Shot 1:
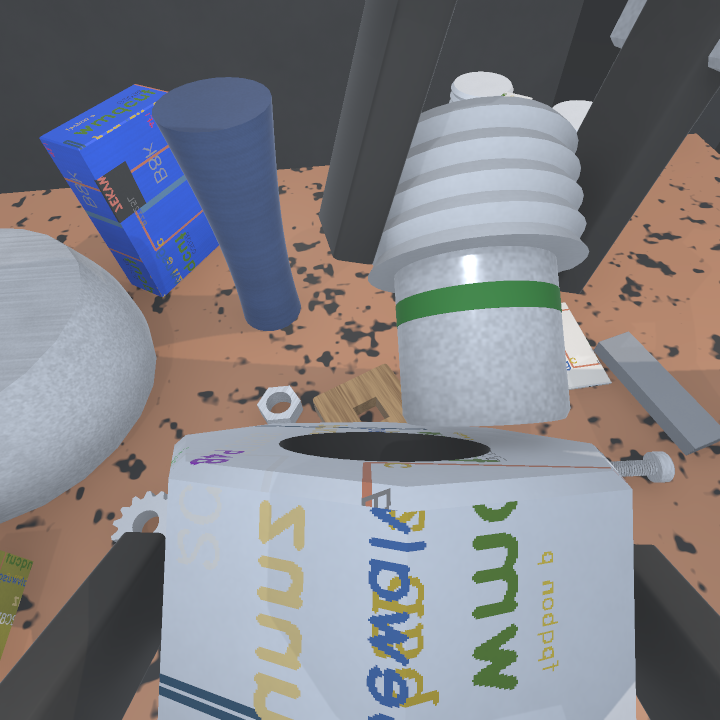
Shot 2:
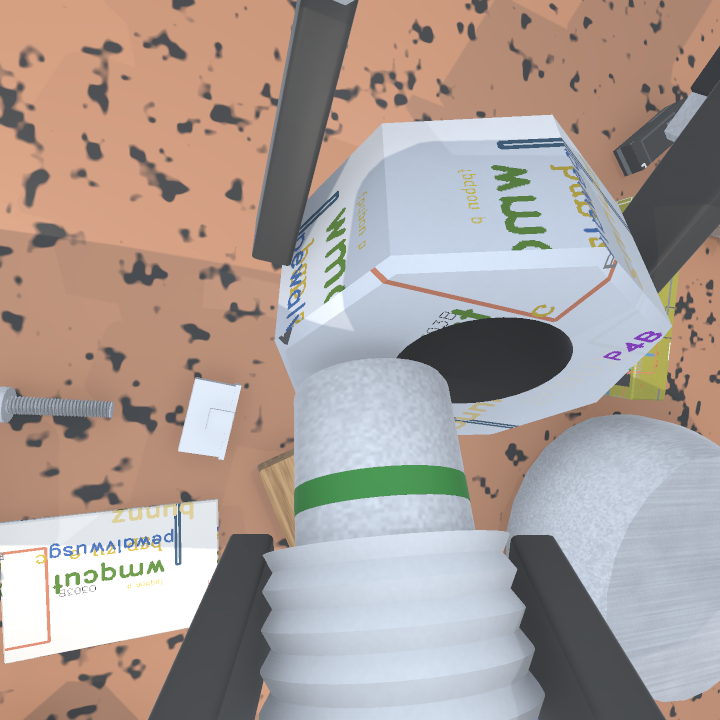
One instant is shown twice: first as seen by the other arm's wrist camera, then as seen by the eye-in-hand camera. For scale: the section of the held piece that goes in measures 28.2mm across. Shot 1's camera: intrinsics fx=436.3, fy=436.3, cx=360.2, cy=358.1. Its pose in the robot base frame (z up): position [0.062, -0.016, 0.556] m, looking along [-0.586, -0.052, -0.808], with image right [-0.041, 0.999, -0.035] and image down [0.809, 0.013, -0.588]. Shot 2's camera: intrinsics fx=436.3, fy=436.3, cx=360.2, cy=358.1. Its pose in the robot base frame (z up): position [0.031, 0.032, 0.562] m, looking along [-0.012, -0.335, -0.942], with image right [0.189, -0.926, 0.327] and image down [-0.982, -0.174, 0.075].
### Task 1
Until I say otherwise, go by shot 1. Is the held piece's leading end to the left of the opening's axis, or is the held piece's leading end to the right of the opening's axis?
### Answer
right

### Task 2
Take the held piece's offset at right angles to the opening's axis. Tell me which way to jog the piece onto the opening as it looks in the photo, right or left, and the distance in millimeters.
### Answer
Left, 16 millimeters

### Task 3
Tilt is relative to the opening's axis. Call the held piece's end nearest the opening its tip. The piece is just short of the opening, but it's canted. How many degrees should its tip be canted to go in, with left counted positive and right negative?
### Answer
+4°

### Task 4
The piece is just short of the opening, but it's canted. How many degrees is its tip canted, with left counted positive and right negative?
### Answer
-4°

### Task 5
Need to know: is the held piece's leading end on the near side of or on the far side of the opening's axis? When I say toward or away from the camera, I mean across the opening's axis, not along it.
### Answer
far side

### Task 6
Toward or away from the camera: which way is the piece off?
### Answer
Away from the camera
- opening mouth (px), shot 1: (383, 443)
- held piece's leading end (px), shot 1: (483, 419)
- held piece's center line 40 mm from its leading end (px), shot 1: (466, 200)
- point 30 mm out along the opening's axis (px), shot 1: (386, 254)
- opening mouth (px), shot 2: (478, 367)
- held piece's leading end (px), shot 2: (370, 391)
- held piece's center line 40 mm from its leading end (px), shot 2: (395, 648)
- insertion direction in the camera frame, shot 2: [-0.01, -0.87, 0.50]
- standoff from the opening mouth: 3 mm
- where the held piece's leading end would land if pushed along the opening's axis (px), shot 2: (370, 375)
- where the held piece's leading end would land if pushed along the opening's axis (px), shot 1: (483, 438)

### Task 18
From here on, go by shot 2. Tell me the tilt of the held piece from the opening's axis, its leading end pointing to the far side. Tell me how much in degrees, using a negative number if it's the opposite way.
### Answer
-3

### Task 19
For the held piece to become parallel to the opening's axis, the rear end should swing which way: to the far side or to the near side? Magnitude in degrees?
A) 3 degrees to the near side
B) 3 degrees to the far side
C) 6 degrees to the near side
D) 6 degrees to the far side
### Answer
A
